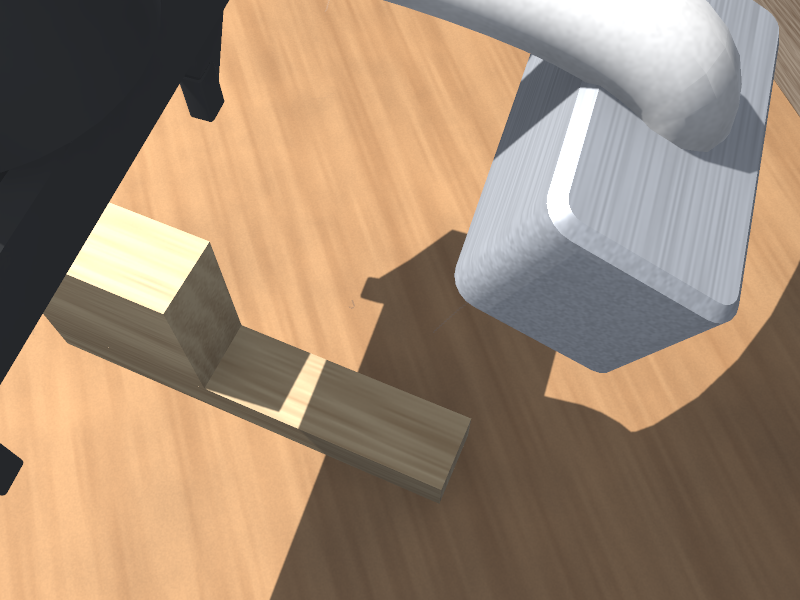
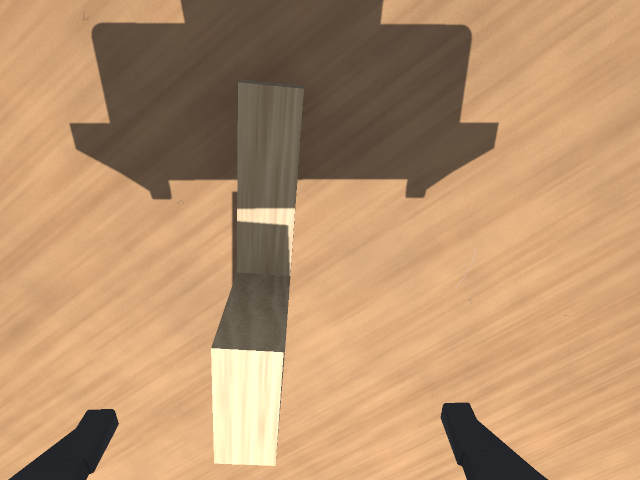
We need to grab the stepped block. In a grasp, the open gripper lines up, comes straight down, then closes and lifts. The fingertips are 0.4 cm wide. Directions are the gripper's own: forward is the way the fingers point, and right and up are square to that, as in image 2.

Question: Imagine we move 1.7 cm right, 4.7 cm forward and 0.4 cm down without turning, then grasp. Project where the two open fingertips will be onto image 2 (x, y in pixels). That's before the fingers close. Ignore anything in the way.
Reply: (207, 332) and (445, 329)

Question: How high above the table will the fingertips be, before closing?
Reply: 4.4 cm

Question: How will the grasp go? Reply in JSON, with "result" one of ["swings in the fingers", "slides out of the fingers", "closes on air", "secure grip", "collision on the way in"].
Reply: {"result": "secure grip"}
